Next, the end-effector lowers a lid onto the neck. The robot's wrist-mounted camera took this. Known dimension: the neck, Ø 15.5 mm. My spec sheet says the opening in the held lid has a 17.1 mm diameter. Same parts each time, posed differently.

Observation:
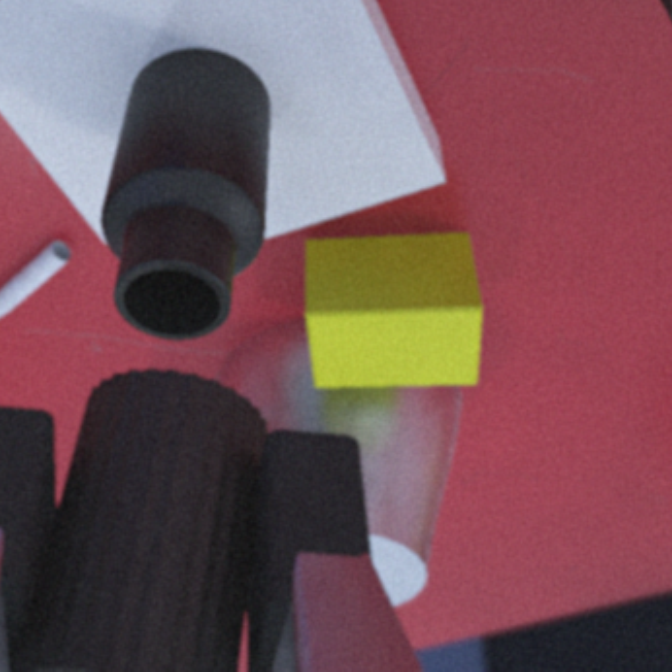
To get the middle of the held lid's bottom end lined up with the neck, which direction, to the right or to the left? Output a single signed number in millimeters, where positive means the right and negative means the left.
-2.5
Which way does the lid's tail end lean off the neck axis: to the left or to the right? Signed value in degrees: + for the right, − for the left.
-3.7
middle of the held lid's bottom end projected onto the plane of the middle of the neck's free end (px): (191, 304)
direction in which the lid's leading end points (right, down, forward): [0.16, -0.73, 0.67]

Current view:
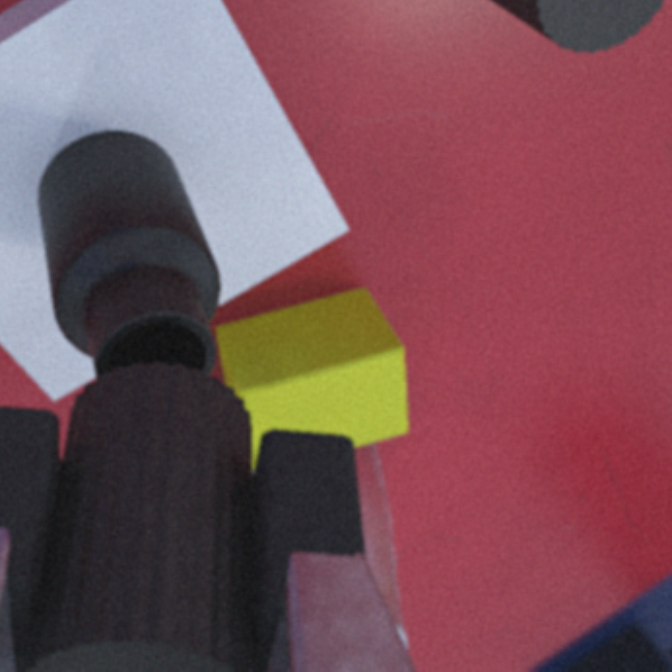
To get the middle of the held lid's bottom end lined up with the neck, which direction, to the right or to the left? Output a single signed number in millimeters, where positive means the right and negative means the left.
+1.4
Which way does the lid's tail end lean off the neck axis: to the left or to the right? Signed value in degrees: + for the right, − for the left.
-15.7
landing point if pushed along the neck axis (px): (147, 372)
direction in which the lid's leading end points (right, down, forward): [0.04, -0.63, 0.78]

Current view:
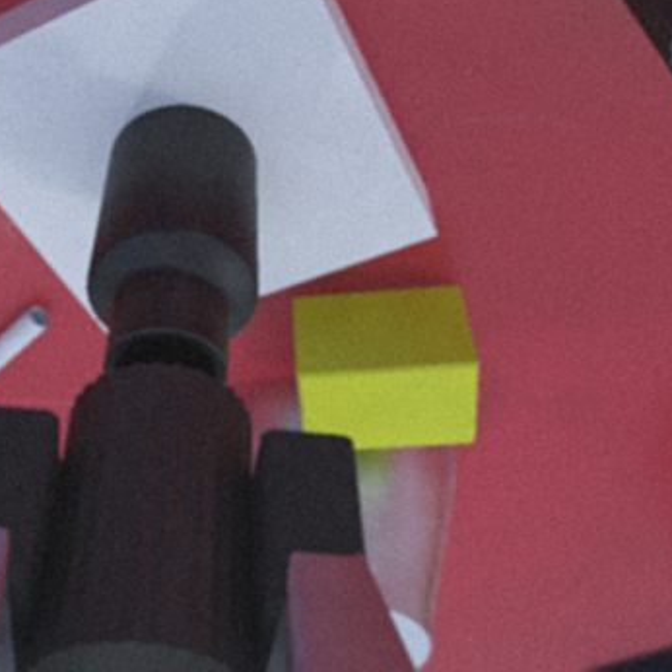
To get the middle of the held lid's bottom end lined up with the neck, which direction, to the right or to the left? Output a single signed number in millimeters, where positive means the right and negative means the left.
0.0
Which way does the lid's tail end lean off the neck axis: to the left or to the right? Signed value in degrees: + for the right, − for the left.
0.0
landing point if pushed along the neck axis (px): (165, 373)
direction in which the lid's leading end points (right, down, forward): [0.04, -0.63, 0.78]

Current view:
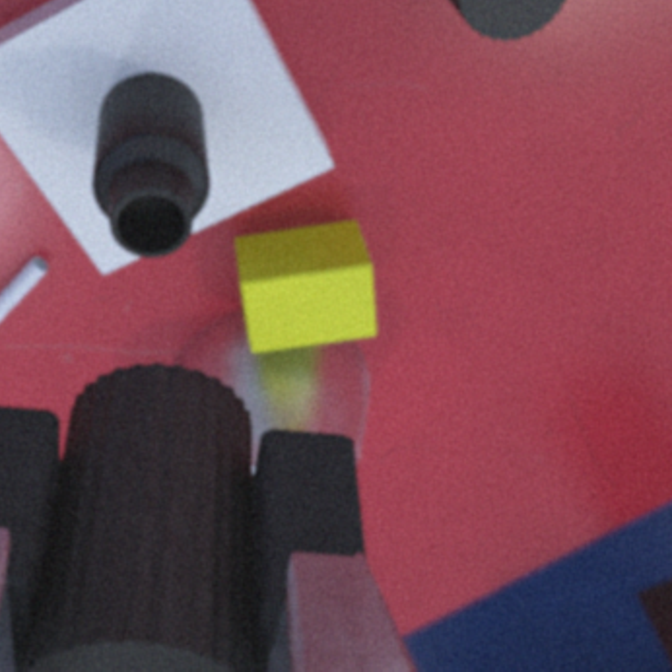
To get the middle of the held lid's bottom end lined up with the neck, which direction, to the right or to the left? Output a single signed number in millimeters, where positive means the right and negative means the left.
-1.2
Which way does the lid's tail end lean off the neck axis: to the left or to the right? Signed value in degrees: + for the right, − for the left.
-4.5
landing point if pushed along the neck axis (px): (157, 154)
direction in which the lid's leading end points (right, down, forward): [0.04, -0.63, 0.78]

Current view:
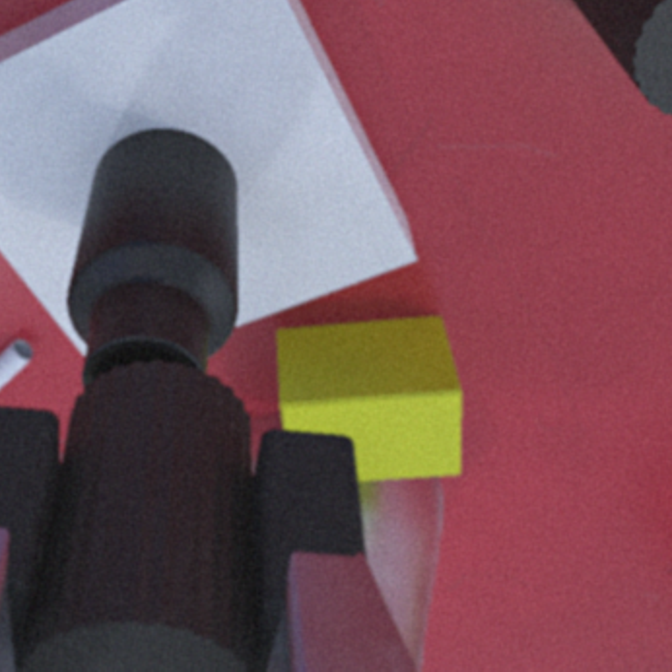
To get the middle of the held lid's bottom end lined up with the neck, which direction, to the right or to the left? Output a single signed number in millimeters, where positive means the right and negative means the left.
-2.5
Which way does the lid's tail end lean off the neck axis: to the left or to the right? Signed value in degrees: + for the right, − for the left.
0.0
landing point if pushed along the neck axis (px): (164, 383)
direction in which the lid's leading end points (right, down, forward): [0.04, -0.57, 0.82]

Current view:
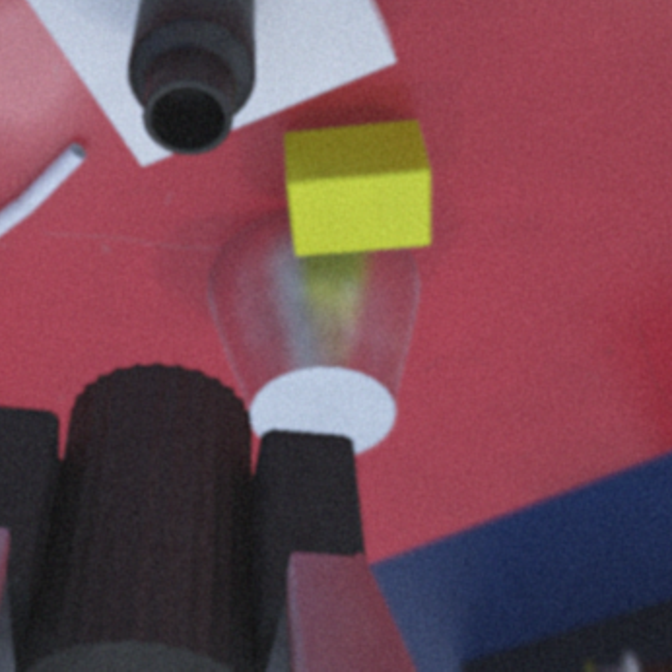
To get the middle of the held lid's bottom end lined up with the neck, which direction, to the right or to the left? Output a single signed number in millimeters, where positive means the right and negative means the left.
0.0
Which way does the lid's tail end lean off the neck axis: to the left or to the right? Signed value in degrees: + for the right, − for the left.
0.0
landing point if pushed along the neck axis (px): (187, 121)
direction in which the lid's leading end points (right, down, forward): [0.04, -0.63, 0.78]

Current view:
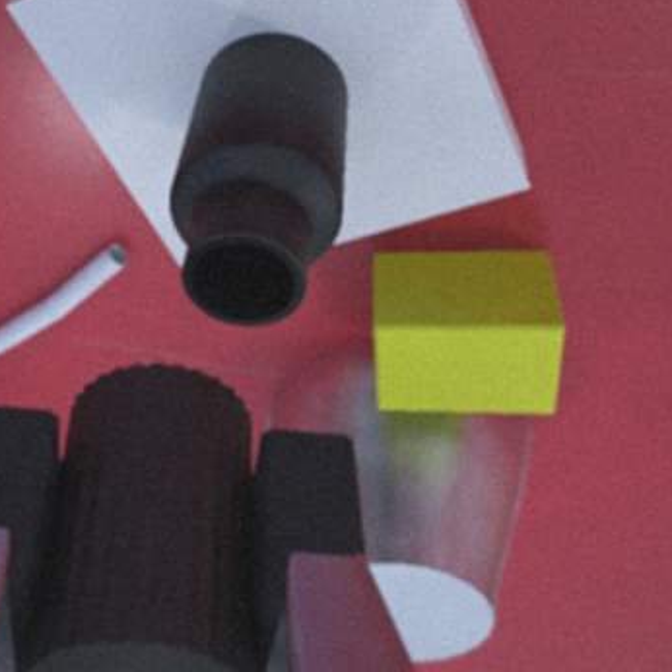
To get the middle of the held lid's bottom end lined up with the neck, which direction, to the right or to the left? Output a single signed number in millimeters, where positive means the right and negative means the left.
+6.4
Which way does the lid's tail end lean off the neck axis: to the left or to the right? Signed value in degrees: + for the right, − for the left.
+6.2
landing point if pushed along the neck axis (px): (181, 330)
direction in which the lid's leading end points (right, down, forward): [0.04, -0.63, 0.78]

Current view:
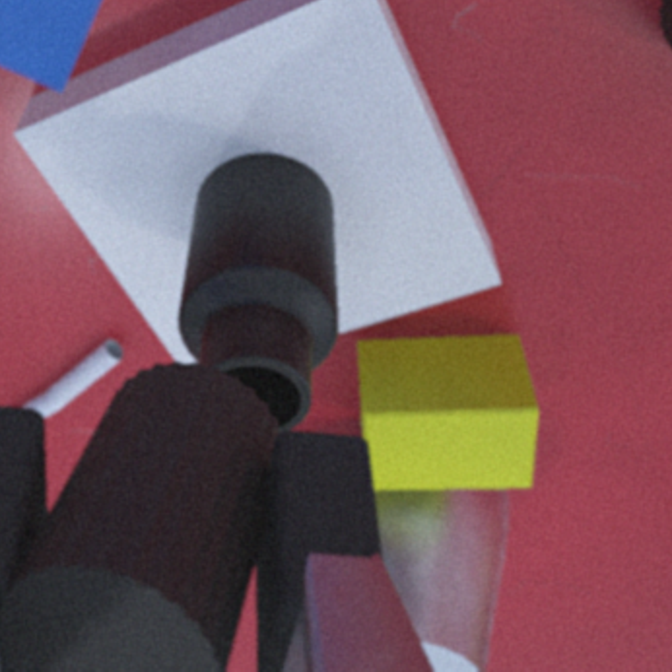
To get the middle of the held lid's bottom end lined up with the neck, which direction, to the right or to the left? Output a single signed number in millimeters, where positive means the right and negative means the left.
+6.9
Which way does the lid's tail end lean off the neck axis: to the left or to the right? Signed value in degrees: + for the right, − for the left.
-9.8
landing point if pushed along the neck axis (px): (203, 357)
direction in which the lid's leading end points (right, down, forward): [0.25, -0.41, 0.87]
